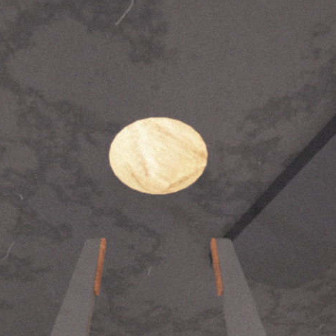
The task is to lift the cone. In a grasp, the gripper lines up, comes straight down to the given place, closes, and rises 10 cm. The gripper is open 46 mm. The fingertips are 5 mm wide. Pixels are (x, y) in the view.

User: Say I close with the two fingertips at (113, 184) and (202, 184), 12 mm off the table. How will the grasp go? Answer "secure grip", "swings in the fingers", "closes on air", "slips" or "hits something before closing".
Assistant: slips
